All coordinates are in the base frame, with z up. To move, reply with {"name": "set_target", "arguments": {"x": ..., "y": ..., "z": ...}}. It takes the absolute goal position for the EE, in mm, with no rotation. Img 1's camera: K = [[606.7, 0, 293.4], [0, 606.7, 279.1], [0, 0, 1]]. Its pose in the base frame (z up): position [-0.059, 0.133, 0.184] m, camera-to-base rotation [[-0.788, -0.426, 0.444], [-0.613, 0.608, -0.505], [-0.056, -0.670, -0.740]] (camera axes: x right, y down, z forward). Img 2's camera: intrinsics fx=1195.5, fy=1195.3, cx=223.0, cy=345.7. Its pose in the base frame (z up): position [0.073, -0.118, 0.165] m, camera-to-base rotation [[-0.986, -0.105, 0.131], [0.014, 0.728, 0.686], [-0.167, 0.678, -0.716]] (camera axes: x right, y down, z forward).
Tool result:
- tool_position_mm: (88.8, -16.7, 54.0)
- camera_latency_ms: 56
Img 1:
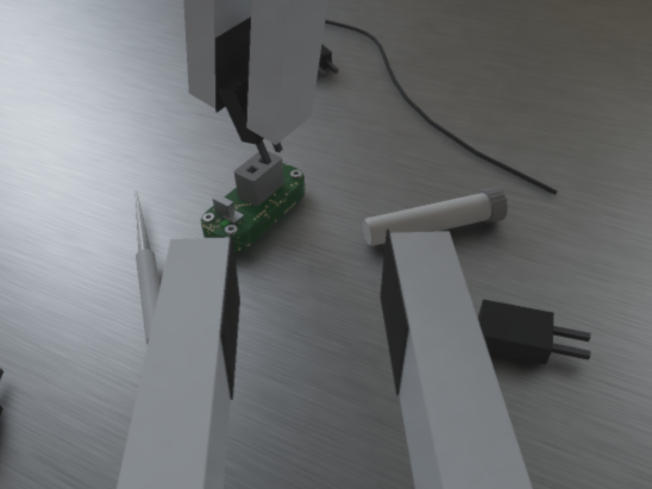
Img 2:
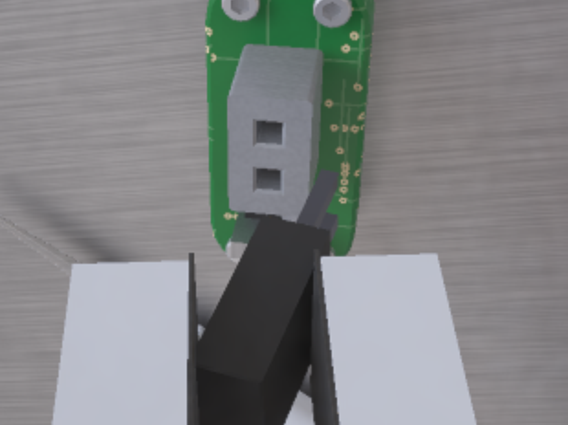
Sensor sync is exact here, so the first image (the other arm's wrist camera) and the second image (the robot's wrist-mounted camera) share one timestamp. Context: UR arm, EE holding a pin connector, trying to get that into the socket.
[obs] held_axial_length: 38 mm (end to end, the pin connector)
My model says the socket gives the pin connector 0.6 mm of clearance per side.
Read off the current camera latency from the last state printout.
56 ms
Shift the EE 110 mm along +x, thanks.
{"name": "set_target", "arguments": {"x": 198.8, "y": -16.7, "z": 54.0}}
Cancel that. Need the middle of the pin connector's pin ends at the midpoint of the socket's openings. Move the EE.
{"name": "set_target", "arguments": {"x": 98.4, "y": -16.8, "z": 45.8}}
